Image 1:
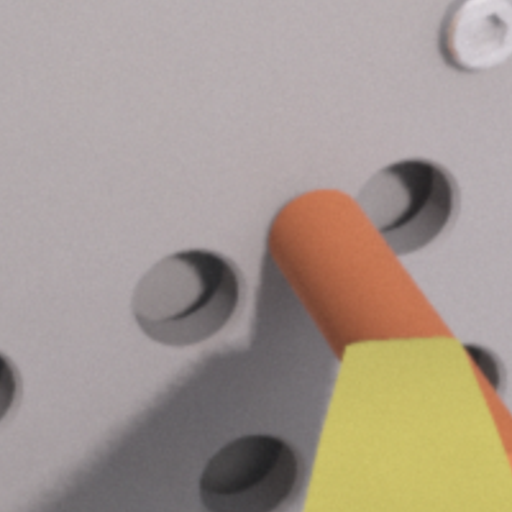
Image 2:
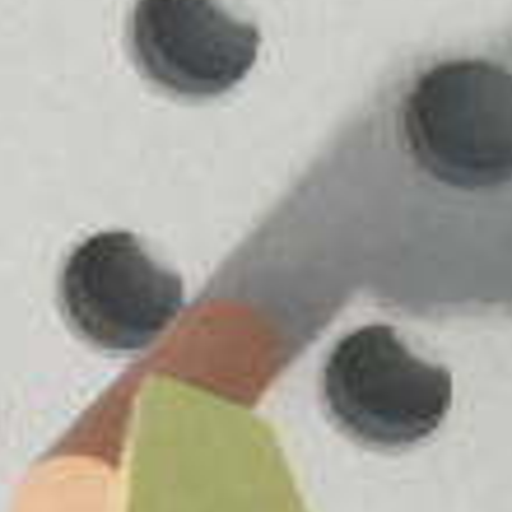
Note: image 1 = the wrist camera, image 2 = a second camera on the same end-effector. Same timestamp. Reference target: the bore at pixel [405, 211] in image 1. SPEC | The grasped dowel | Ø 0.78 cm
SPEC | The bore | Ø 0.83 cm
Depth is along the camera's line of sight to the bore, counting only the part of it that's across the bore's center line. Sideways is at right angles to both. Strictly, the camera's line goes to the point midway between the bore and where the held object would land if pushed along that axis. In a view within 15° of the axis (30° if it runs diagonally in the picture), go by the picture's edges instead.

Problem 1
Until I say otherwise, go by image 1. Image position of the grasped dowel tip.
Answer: (316, 232)

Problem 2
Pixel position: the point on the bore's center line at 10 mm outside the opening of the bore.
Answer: (454, 272)

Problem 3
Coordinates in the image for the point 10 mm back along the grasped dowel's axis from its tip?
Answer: (364, 302)

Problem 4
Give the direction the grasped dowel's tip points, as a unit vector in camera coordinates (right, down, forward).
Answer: [-0.38, -0.47, 0.80]

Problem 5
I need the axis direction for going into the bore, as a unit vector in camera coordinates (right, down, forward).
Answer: [-0.36, -0.41, 0.84]

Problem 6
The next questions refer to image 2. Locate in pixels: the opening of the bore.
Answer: (121, 293)

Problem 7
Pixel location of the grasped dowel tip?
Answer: (218, 356)

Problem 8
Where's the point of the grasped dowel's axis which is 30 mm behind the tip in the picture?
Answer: (94, 503)

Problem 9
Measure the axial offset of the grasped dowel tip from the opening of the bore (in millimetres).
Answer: 0 mm

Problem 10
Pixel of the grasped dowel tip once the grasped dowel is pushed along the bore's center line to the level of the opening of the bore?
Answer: (219, 354)

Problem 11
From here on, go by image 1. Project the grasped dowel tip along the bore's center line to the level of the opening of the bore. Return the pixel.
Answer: (314, 229)

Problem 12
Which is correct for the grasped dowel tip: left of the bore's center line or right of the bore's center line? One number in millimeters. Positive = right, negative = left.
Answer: -6

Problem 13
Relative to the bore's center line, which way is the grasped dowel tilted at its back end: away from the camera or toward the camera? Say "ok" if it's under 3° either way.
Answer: Away

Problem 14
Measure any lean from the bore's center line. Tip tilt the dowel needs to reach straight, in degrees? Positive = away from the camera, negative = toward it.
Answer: +4°

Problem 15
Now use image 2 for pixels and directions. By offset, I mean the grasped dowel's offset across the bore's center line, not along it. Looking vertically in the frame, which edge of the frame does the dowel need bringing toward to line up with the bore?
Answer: The top edge

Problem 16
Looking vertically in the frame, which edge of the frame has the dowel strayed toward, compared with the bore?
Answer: The bottom edge

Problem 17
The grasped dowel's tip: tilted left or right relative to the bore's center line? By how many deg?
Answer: Left, 1°

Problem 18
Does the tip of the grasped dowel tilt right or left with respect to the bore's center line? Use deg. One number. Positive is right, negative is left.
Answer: -1
